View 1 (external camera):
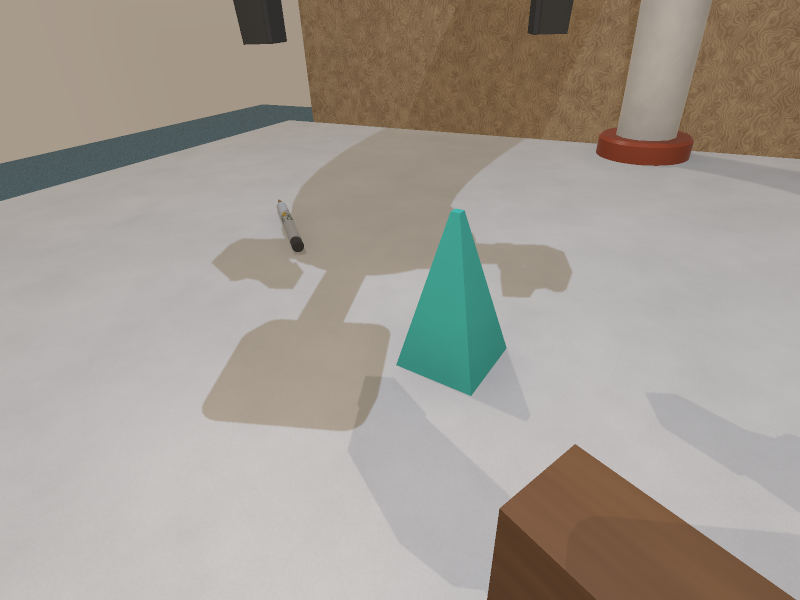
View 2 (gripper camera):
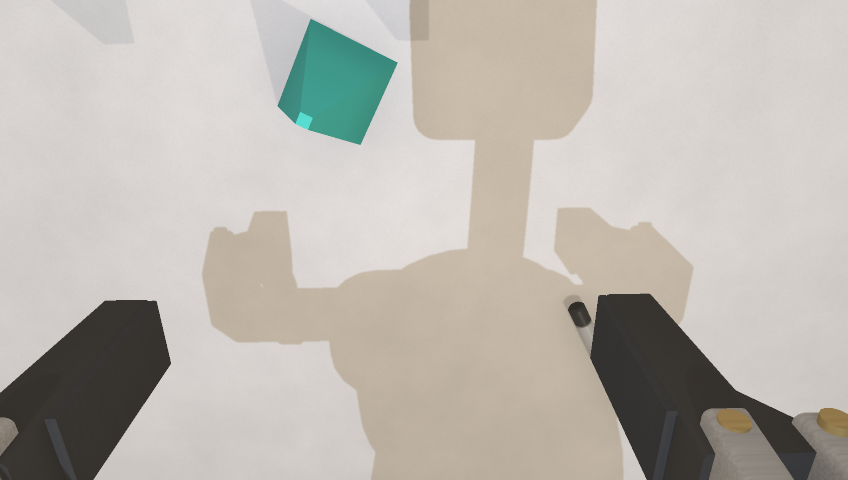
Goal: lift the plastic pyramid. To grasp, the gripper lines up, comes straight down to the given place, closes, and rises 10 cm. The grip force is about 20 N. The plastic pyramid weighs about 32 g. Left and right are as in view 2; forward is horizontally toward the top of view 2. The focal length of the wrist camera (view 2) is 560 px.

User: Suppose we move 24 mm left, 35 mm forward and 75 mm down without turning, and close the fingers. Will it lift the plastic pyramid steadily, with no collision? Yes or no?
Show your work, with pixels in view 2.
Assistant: Open fingertips: (167, 111) and (466, 108)
Their height above the table: 50 mm
Way in: clear.
The fingers overlap it by 20 mm from their tips.
Width at the pads: 16 mm
Once gripped, the pads press on it about 20° from head-on.
Weight: about 32 g
Center of mass: (329, 92), 0 mm horizontally from the middle of where it's gripped
The pads can hold that.
Answer: Yes

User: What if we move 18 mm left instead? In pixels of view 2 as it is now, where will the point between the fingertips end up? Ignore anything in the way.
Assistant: (300, 329)

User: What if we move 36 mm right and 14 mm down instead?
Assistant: (530, 298)

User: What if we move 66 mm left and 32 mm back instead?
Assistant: (113, 439)

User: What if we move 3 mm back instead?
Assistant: (379, 341)

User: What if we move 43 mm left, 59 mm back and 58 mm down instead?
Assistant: (275, 379)

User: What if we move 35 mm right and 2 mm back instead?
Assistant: (536, 336)

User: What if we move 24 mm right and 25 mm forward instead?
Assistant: (490, 227)

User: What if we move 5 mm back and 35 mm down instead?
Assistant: (388, 277)
